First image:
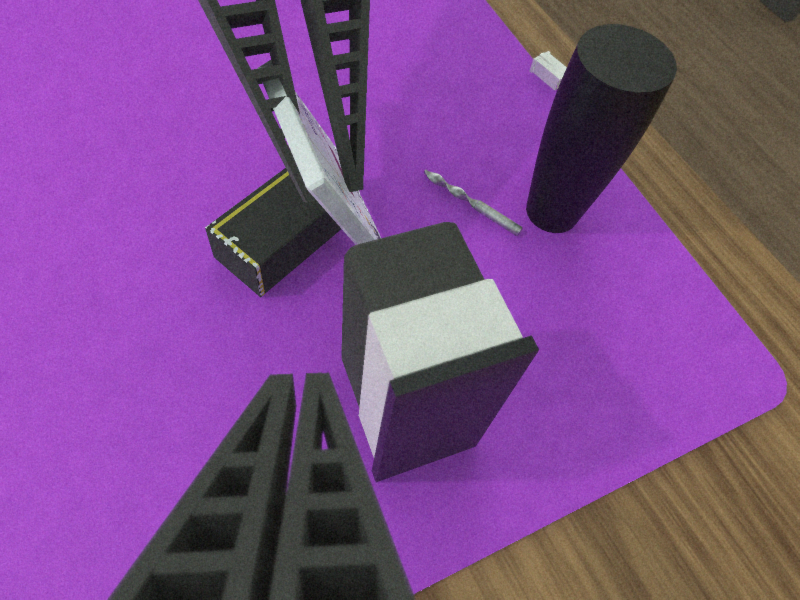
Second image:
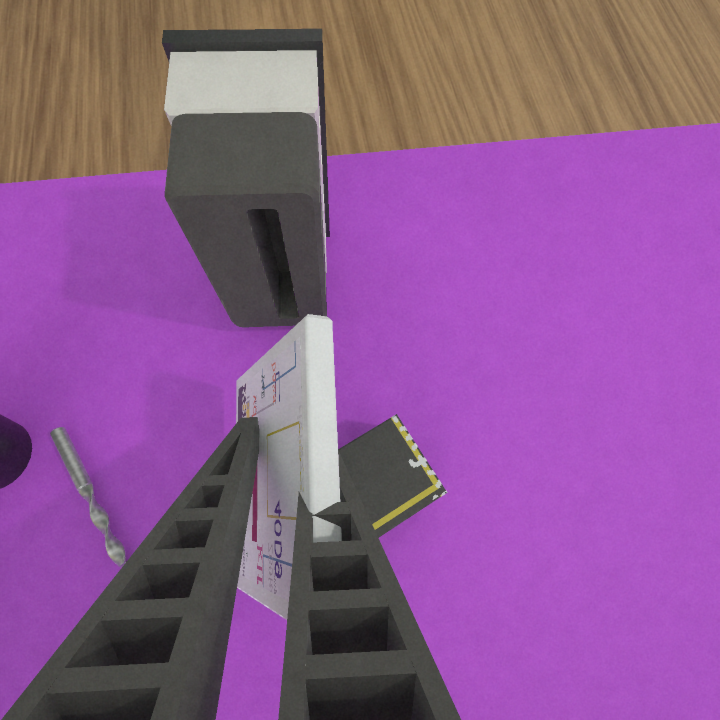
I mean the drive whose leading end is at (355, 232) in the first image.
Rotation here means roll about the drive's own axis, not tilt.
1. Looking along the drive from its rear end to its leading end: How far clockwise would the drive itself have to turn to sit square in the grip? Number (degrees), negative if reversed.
-25
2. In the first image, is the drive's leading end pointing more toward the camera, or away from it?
toward
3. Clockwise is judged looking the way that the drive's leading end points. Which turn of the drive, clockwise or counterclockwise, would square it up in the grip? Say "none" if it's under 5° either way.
counterclockwise
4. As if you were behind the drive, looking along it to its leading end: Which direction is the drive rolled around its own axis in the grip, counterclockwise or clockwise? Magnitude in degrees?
clockwise, 25°
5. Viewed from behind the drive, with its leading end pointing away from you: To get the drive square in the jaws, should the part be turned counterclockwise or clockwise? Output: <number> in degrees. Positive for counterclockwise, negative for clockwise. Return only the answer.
25
